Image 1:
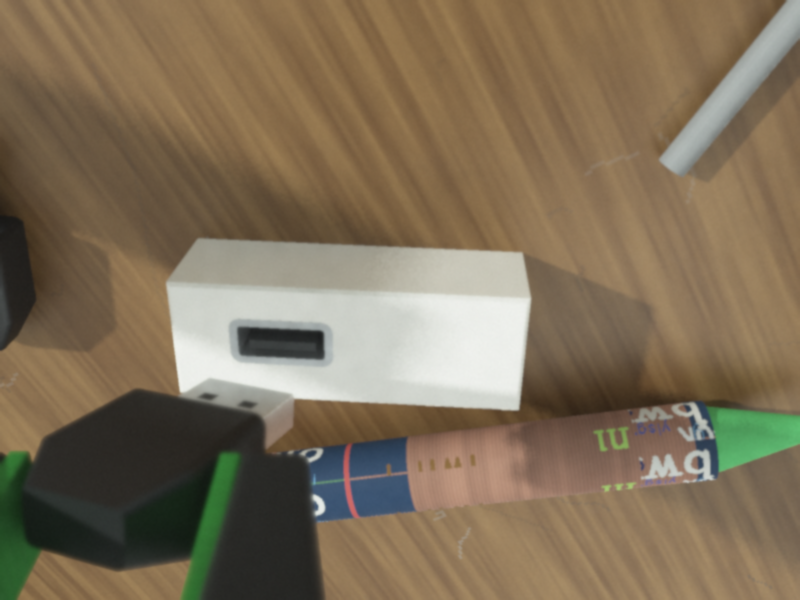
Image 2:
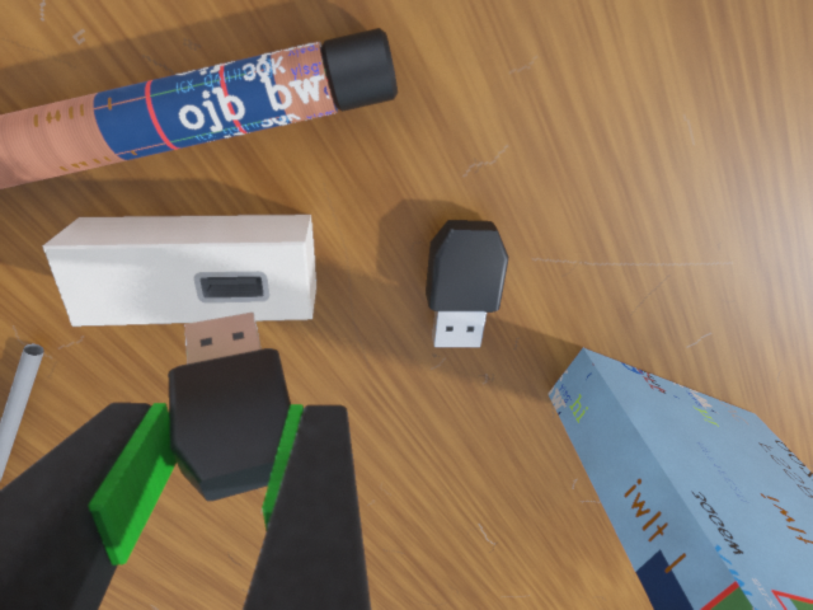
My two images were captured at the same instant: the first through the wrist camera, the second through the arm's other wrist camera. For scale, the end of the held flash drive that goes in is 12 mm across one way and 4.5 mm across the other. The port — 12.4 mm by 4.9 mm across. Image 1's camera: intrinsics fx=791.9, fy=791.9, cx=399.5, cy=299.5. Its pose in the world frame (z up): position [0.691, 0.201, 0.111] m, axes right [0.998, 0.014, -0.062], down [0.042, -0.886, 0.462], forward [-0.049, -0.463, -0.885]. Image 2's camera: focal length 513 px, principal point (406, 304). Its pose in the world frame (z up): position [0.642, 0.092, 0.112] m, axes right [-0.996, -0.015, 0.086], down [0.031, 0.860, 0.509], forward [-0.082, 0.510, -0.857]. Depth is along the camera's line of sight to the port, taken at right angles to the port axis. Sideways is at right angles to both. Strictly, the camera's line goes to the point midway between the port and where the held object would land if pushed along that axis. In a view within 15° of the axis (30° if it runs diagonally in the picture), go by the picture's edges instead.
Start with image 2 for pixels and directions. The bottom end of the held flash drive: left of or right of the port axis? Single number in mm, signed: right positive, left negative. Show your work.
Tip at (221, 325), port at (232, 287)
Gap along the axis ≈ 14.6 mm
Pushed straight in, it lands at (237, 287)
Its miss has a component of 4.5 px right
Scale that way ≈ 5.06 px/mm
Offset = 4.5 / 5.06 = 0.9 mm
So: +0.9
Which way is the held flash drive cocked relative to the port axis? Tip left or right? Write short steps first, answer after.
Tip at (221, 325)
30 mm back along its center line: (241, 468)
If it were straight, that would be at (171, 447)
The difference has a component of 74.1 px right
At about 7.46 px/mm, that's 74.1 / 7.46 = 9.9 mm
Its tail end leans asin(9.9 / 30) = 19° that way, so its tip points left
So: Left
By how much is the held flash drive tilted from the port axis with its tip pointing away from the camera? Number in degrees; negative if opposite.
-5
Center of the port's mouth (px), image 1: (281, 343)
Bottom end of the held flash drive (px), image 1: (250, 401)
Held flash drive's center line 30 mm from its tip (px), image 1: (88, 516)
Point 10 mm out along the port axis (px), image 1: (266, 382)
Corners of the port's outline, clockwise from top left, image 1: (236, 325), (324, 330), (325, 360), (239, 355)
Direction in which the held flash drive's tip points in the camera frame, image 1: [0.32, -0.23, 0.92]
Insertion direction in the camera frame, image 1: [0.06, -0.46, 0.88]
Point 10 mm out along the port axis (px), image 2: (221, 312)
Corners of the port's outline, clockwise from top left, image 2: (199, 277), (261, 276), (264, 296), (203, 298)
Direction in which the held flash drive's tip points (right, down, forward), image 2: [-0.34, -0.66, 0.67]
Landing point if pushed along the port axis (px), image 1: (274, 342)
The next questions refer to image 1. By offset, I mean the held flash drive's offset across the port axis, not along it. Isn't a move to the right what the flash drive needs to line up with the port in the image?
Yes
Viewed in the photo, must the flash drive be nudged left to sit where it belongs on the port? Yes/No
No
